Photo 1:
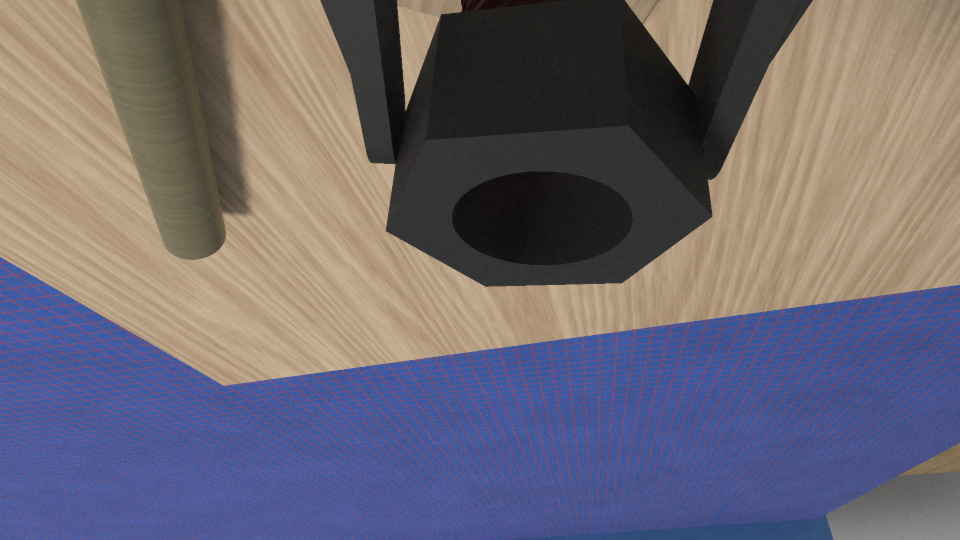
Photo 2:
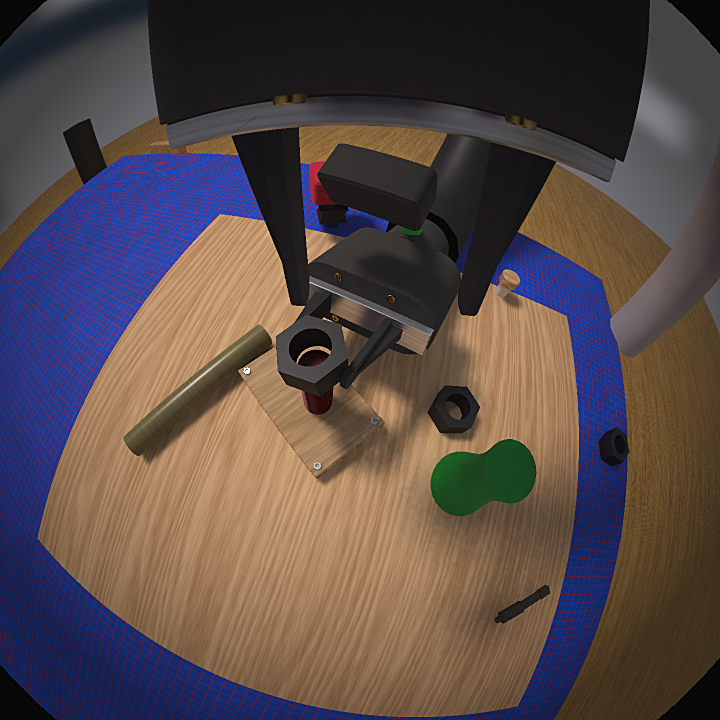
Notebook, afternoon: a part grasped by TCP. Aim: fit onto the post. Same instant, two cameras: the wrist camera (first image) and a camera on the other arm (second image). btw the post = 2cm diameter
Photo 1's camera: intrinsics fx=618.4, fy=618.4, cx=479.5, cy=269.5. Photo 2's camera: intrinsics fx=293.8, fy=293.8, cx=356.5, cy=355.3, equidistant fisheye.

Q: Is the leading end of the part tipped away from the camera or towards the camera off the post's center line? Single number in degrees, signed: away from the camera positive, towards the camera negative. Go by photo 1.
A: -3
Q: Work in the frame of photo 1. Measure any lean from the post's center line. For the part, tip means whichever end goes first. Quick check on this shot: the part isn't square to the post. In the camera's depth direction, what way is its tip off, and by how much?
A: Toward the camera, 3°
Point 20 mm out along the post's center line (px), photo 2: (314, 345)
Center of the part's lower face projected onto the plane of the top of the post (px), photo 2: (315, 365)
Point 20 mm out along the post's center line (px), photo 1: (558, 223)
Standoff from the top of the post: 2 mm
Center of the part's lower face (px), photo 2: (315, 363)
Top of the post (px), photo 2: (315, 365)
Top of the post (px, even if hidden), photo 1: (541, 95)
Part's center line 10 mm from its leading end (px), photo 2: (312, 354)
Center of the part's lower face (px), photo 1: (543, 108)
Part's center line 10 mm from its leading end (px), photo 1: (541, 173)
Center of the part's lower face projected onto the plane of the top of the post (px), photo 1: (541, 95)
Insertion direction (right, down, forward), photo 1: [-0.04, -0.86, 0.52]
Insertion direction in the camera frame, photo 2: [-0.10, 0.48, 0.87]
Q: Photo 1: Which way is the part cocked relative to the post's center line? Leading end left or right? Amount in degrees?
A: 7° right
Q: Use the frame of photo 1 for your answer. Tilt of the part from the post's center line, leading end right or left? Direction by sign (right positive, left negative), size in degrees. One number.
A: 7
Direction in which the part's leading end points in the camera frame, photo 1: [0.06, -0.89, 0.45]
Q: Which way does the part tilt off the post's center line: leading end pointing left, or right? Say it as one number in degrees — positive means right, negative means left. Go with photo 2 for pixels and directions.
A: 7
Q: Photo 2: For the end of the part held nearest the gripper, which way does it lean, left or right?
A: left
